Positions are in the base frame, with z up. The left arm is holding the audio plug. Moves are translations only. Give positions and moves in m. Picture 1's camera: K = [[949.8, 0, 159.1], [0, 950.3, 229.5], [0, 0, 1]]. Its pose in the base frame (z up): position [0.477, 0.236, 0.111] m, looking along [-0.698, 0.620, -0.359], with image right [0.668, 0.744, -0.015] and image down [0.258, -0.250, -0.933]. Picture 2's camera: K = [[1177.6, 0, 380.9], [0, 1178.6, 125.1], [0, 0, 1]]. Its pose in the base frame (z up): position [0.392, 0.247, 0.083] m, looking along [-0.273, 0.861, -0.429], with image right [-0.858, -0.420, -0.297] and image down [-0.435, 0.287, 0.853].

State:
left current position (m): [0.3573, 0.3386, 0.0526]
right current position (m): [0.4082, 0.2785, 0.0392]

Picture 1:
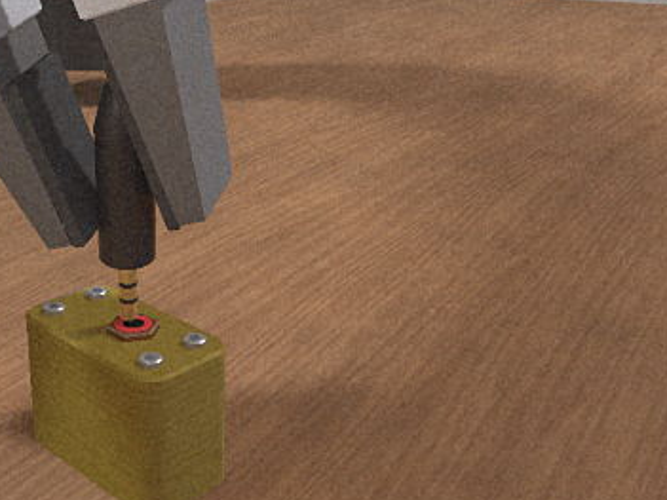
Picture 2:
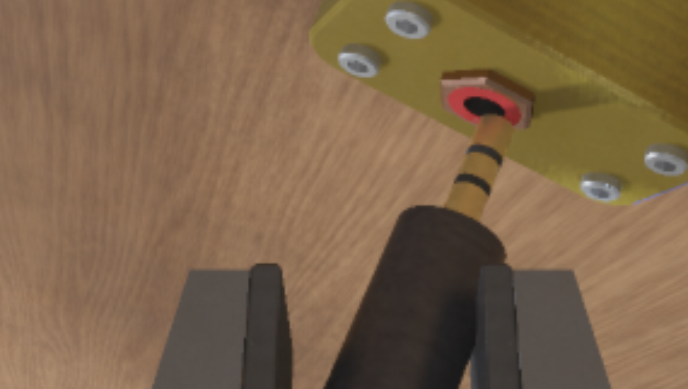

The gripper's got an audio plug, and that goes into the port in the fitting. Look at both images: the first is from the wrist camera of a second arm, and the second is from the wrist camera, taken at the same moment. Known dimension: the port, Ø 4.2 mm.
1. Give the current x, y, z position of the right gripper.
[0.4082, 0.2785, 0.0392]
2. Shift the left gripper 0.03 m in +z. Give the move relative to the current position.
[0.0000, 0.0000, 0.0300]
